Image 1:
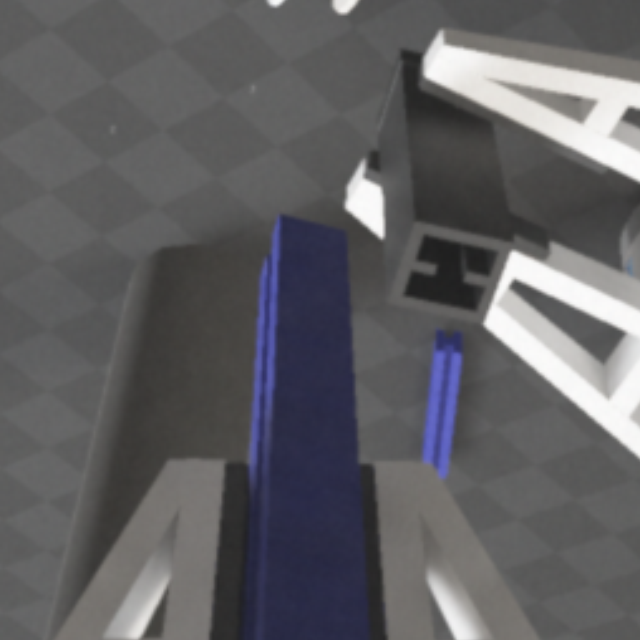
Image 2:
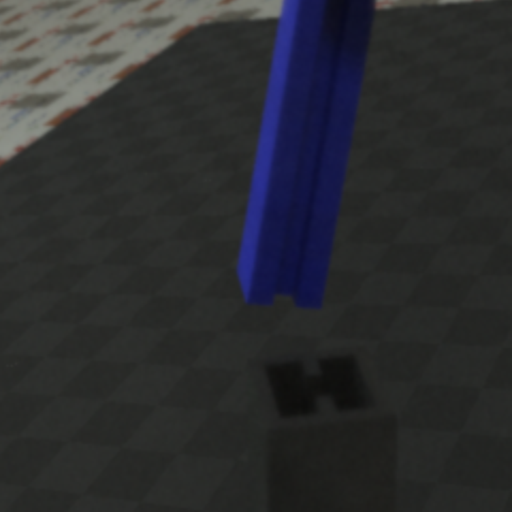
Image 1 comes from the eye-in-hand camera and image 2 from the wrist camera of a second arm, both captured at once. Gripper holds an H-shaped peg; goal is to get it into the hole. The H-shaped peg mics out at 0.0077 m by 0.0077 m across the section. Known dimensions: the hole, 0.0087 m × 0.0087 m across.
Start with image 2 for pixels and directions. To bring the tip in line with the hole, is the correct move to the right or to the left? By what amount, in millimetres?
4 mm right
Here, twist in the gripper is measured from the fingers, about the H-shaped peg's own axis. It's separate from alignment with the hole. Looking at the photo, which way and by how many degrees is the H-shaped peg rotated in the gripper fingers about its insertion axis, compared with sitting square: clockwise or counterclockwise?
clockwise, 15°
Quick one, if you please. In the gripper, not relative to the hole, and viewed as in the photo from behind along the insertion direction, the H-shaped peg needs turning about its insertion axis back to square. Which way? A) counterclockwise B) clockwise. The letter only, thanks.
A
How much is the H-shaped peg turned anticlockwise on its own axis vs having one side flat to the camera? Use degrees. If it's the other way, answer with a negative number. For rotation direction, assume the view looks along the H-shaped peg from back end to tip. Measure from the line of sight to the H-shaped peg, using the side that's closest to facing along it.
14
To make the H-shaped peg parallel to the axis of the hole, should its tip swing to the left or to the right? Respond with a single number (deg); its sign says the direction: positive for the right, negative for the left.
10
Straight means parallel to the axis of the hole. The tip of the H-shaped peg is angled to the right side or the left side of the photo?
It is angled to the left side.
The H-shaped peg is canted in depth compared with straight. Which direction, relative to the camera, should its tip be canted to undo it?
Away from the camera
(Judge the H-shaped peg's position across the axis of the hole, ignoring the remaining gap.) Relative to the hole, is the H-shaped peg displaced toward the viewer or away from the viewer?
Away from the viewer
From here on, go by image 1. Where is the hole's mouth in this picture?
(450, 273)
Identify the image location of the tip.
(303, 253)
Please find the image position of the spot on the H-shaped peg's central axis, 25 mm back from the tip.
(303, 388)
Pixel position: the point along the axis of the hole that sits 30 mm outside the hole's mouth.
(476, 494)
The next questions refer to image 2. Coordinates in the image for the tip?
(278, 289)
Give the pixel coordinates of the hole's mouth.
(319, 385)
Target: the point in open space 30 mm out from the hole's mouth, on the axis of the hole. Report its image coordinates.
(319, 69)
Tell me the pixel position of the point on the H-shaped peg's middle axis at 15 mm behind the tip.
(302, 151)
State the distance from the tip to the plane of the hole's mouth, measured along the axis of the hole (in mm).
1
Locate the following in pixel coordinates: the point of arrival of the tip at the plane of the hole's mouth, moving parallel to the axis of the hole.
(278, 298)
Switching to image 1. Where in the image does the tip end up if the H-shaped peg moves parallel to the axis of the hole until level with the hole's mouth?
(304, 247)
